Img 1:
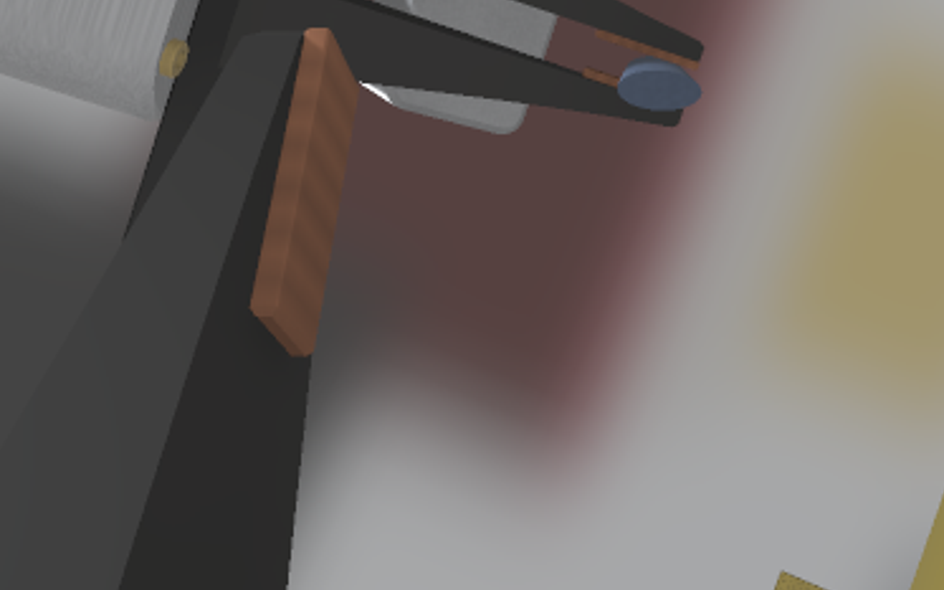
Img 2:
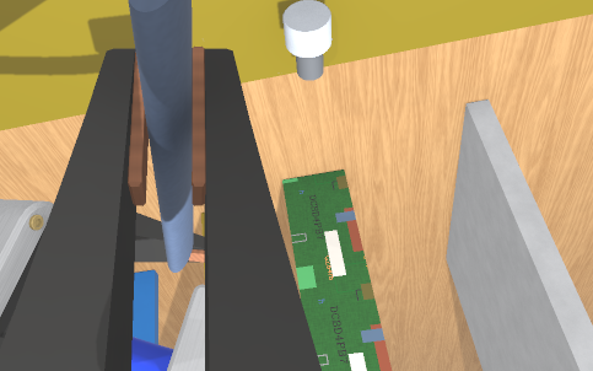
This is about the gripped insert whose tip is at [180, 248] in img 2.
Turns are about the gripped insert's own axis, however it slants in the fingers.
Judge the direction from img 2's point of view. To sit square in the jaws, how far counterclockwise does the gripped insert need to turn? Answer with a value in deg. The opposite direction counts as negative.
+15
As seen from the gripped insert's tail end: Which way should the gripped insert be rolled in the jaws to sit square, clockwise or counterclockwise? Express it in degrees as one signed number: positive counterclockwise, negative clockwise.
+15
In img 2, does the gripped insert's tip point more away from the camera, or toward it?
away
